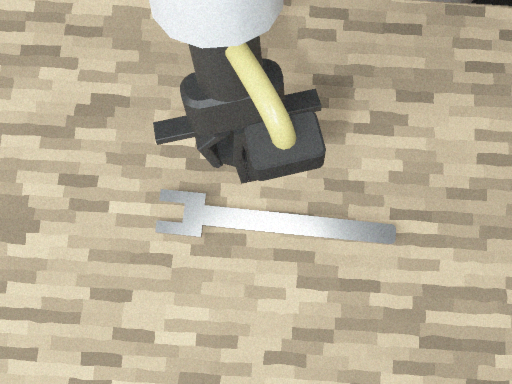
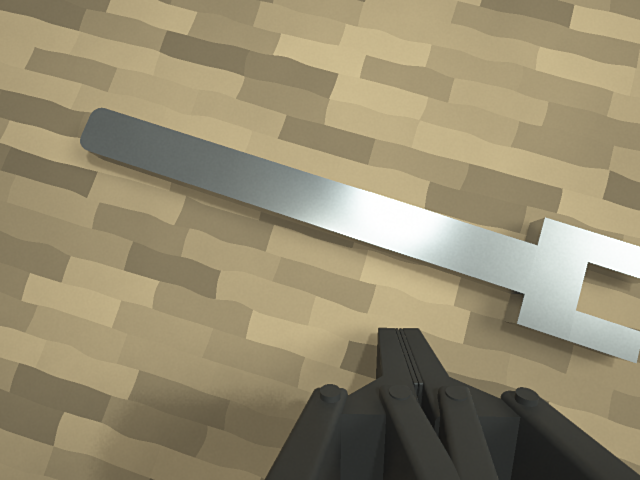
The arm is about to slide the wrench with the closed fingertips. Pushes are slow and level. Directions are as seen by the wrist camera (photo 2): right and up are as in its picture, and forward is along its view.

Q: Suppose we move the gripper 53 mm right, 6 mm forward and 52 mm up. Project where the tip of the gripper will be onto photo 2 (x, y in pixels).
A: (554, 195)

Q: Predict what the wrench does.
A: It slides, and turns counterclockwise by about 25° (seen from above).

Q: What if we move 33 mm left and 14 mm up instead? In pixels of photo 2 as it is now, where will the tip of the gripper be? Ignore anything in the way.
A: (291, 313)
